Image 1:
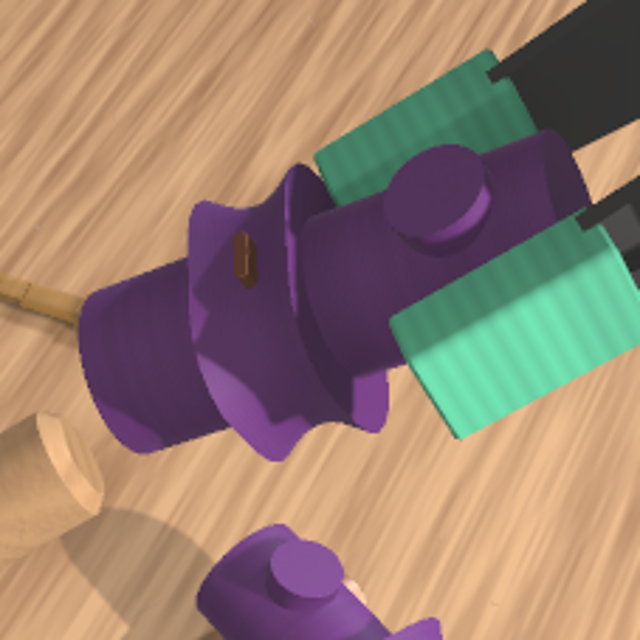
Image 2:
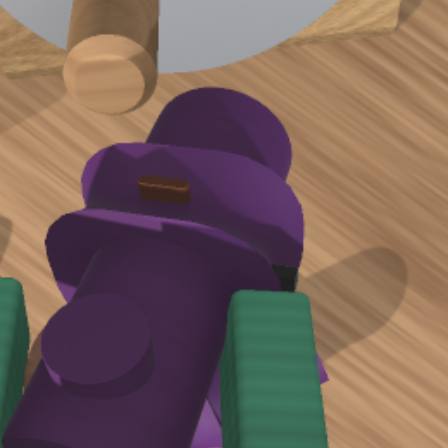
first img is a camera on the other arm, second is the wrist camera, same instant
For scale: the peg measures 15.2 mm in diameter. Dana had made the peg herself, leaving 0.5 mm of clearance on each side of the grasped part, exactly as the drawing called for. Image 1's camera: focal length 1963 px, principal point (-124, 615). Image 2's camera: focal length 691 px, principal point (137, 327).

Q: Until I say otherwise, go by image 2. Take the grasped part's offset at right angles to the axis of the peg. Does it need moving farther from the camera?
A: No.
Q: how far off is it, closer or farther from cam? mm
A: farther, 7.6 mm
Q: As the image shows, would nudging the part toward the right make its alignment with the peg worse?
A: Yes
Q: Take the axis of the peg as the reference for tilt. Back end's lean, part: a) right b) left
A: b
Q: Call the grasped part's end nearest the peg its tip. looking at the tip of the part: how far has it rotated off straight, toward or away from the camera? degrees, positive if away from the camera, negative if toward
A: +2°
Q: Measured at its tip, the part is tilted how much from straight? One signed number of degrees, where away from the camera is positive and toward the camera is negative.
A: +2°
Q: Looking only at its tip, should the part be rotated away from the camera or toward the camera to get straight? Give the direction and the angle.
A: Toward the camera, 2°
